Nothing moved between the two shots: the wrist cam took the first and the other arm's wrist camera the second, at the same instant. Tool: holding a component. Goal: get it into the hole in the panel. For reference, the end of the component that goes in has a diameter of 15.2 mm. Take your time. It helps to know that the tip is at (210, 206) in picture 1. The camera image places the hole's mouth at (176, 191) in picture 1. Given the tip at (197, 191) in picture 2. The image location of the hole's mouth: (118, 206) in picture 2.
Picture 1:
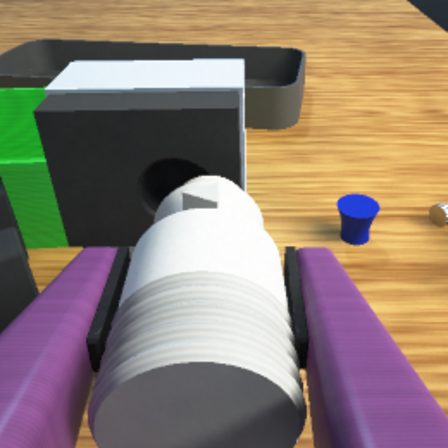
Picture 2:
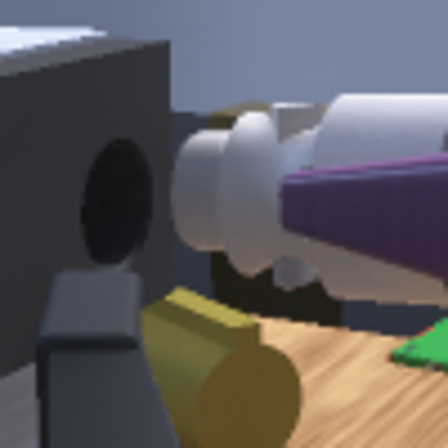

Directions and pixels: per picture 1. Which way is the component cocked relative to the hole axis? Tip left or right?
left
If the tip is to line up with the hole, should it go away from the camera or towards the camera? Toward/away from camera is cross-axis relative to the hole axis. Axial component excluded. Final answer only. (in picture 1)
away
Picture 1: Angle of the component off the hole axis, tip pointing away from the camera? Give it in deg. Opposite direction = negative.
3
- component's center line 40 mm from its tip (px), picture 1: (201, 366)
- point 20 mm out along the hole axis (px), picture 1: (163, 251)
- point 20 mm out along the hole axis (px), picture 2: (259, 220)
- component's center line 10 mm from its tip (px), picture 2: (267, 193)
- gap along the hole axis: 7.1 mm
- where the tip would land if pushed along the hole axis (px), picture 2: (149, 187)
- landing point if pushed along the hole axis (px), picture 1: (212, 187)
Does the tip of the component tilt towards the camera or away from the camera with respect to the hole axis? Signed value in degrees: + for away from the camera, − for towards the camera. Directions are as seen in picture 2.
-2
